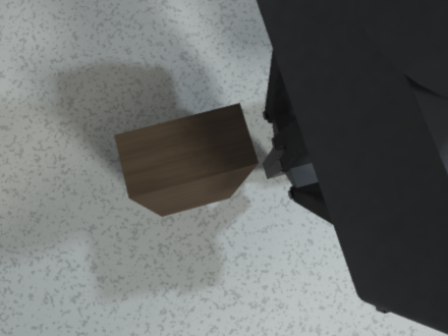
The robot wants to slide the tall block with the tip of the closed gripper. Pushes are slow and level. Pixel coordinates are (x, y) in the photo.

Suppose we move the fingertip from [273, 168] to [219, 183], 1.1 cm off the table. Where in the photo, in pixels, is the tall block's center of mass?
[189, 176]

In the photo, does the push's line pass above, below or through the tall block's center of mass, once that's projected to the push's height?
Through it

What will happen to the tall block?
It slides along with almost no turn.
